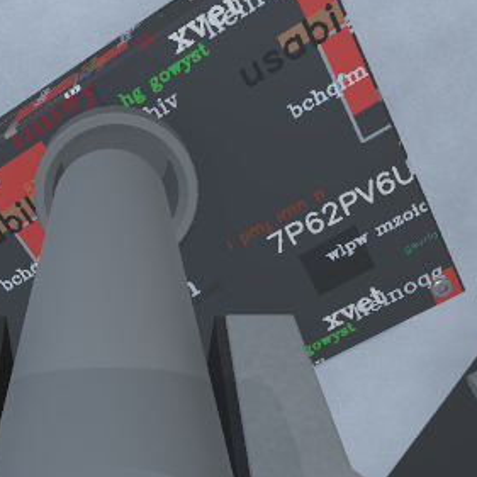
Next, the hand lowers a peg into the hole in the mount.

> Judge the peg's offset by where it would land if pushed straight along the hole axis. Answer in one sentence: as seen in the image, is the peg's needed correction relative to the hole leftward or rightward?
Its needed correction is rightward.
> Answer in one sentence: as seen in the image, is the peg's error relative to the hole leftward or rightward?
Its error is leftward.
